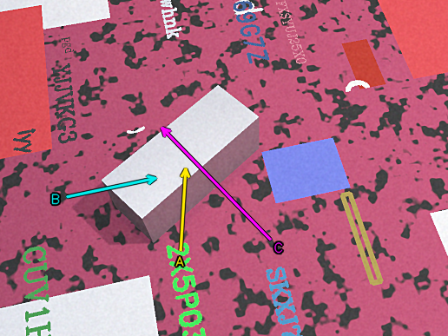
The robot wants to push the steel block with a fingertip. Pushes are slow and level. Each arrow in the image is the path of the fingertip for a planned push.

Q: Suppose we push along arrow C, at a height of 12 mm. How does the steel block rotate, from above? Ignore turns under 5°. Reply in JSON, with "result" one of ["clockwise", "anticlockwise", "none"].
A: {"result": "anticlockwise"}
